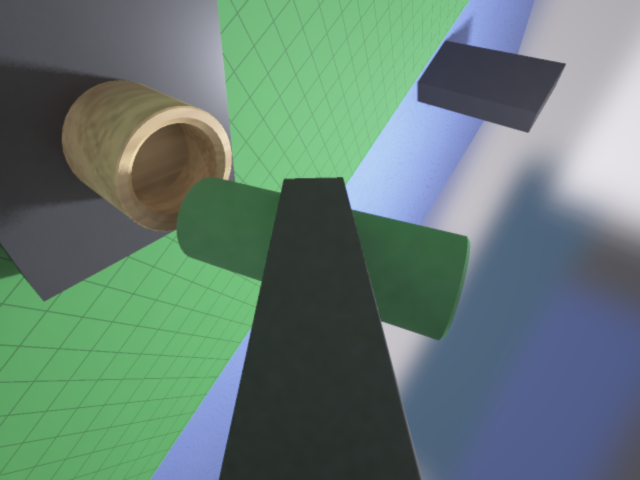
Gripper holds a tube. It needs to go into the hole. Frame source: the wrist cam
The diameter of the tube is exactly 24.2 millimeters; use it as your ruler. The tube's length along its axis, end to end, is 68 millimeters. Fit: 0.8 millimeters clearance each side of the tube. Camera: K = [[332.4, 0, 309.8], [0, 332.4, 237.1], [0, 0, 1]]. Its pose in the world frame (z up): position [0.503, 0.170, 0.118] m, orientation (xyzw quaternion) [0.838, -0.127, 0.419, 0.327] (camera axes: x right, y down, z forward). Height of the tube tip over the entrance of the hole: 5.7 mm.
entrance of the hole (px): (182, 173)
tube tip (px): (207, 218)
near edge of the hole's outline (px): (145, 148)
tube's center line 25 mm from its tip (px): (284, 240)
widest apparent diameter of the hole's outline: 97 px
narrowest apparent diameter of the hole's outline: 80 px
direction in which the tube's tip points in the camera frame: [-0.92, -0.25, 0.31]
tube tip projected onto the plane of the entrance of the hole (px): (194, 210)
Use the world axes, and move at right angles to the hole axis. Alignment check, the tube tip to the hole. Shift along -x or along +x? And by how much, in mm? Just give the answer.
1 mm -x
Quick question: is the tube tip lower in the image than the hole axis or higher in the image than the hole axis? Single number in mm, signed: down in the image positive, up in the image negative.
7
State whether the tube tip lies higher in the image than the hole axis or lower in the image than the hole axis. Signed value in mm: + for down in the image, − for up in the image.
7
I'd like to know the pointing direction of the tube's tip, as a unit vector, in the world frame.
[-0.25, -0.07, -0.96]
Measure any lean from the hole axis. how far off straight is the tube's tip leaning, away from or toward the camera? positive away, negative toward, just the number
-6°
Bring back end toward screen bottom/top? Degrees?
Toward screen bottom, 14°
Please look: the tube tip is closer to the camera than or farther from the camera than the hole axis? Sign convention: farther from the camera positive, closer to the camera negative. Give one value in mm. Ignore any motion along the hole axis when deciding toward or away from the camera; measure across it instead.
11
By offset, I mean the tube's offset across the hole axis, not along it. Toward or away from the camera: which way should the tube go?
Toward the camera
